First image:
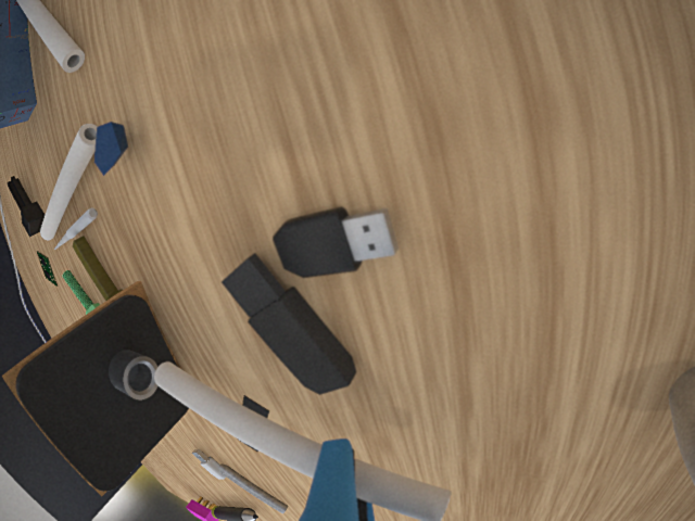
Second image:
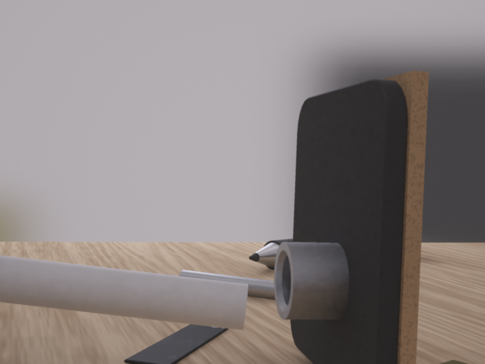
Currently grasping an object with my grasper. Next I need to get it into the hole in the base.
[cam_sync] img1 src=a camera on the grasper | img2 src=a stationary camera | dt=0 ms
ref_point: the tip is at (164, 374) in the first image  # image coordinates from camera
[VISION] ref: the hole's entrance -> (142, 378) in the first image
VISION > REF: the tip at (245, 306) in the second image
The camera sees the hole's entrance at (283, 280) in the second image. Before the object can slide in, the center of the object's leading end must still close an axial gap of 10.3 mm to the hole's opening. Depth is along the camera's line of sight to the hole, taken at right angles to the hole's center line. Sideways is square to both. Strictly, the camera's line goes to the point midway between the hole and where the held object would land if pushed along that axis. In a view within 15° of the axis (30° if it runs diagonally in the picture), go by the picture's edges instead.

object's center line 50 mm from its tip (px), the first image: (246, 425)
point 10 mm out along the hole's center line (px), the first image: (153, 383)
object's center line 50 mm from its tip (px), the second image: (64, 286)
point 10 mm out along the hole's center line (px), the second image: (247, 280)
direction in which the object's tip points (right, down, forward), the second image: [0.99, 0.12, 0.00]
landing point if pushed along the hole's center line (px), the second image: (281, 306)
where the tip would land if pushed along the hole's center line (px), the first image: (152, 369)
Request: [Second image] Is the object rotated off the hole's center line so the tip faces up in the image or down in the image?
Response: down
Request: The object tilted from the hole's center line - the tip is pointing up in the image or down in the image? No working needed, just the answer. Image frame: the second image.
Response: down
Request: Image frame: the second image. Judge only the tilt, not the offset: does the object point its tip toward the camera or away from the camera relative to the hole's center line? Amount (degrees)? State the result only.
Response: toward, 10°
